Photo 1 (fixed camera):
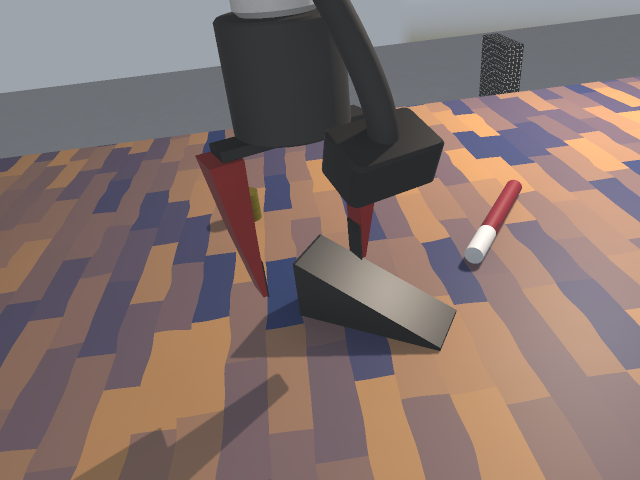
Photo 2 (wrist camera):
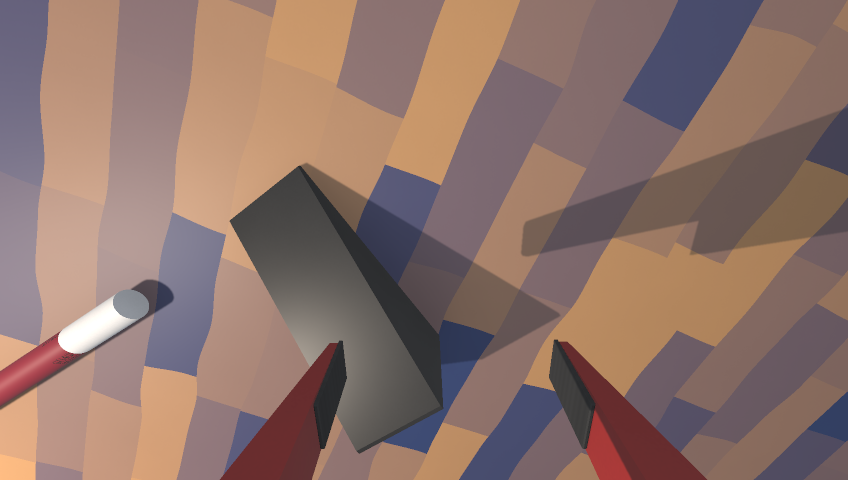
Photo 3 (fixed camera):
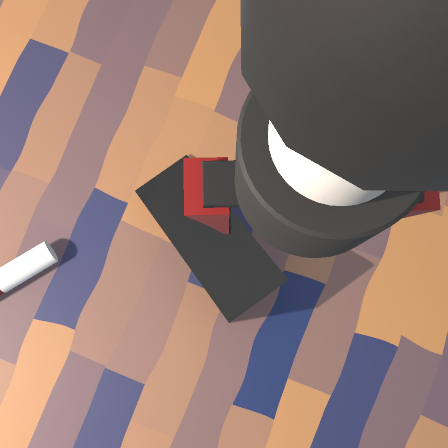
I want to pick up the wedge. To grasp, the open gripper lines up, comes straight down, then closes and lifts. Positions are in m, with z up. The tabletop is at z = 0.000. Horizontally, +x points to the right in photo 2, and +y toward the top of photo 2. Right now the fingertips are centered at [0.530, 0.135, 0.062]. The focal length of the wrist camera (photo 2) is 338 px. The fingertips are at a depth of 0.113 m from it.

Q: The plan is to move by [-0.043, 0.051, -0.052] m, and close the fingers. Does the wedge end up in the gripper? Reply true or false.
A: false
